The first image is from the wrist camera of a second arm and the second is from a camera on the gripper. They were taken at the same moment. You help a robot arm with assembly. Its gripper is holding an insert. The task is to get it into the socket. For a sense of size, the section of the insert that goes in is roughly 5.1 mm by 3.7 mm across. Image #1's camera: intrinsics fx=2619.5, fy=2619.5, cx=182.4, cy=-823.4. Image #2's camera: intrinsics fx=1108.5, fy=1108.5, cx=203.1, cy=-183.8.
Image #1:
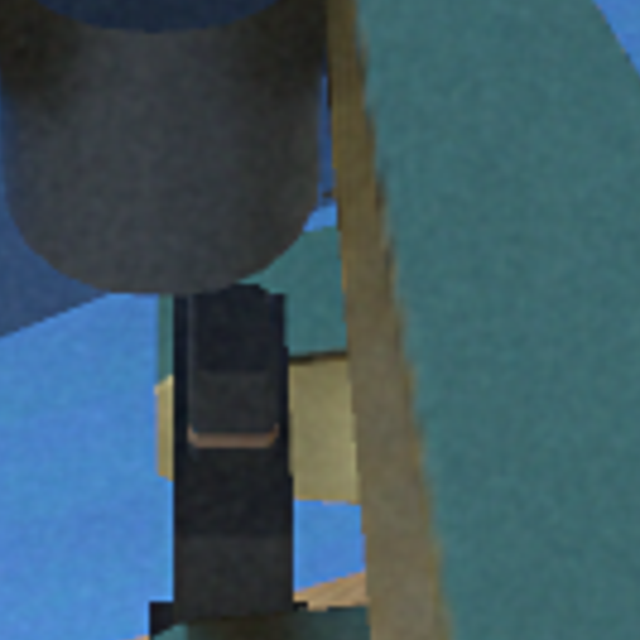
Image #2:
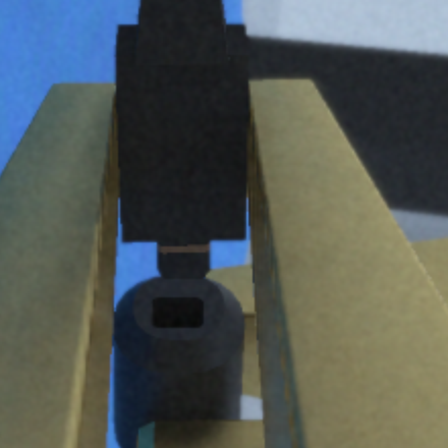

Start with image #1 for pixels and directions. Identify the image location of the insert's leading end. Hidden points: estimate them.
(232, 327)
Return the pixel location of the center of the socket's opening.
(181, 186)
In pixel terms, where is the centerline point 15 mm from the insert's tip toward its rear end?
(230, 545)
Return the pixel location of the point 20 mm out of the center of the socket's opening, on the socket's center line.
(183, 499)
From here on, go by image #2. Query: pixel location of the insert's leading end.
(183, 266)
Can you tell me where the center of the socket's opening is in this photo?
(177, 312)
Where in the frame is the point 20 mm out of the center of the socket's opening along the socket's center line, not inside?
(179, 150)
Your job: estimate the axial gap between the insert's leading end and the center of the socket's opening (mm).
7.9 mm
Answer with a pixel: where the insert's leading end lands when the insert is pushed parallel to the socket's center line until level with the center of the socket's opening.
(182, 328)
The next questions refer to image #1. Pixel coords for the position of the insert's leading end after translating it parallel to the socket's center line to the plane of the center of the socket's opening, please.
(233, 197)
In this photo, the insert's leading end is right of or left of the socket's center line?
Right
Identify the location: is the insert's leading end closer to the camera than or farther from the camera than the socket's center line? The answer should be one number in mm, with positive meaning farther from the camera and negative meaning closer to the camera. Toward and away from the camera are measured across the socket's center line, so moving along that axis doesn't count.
-0.5
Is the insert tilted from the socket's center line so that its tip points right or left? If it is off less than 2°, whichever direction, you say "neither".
neither
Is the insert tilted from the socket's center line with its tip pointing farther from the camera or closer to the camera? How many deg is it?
Closer, 1°
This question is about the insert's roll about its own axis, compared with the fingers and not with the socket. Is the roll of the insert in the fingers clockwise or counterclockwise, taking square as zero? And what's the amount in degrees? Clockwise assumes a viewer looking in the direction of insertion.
0°
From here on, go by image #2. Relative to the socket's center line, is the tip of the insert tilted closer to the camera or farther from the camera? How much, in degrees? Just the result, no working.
0°
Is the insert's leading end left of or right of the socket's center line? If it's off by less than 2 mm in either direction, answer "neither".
neither
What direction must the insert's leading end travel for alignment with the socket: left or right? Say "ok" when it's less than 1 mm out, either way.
ok
